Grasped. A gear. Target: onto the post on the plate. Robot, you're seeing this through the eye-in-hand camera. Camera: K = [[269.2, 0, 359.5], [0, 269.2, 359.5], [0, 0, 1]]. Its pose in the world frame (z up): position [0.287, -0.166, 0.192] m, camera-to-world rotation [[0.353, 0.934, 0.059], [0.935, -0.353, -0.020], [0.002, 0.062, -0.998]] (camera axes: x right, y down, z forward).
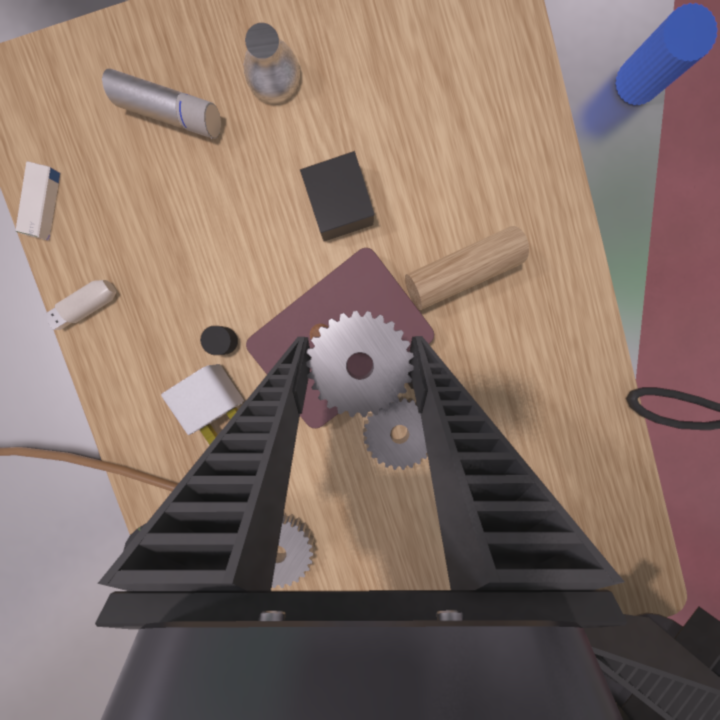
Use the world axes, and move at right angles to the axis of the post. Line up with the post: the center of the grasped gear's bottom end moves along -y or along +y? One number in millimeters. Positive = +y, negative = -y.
-15.5
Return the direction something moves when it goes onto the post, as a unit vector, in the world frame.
[0.00, 0.00, -1.00]
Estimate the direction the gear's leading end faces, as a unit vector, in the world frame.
[-0.08, 0.03, -1.00]
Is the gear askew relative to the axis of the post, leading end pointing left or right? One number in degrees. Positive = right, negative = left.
0
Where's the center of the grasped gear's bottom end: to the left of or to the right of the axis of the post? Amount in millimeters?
22.2 mm right
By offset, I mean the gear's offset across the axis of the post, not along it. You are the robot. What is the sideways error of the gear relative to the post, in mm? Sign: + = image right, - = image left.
+22.2 mm
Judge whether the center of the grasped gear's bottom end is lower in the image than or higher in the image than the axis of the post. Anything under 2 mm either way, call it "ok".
lower
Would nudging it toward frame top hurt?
No
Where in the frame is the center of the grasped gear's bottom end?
(359, 362)
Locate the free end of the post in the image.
(320, 334)
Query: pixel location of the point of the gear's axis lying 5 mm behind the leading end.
(359, 364)
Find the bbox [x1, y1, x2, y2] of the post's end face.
[312, 326, 327, 342]
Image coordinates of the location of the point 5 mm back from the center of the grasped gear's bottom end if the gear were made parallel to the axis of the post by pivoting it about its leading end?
(359, 363)
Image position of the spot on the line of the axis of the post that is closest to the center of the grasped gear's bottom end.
(315, 333)
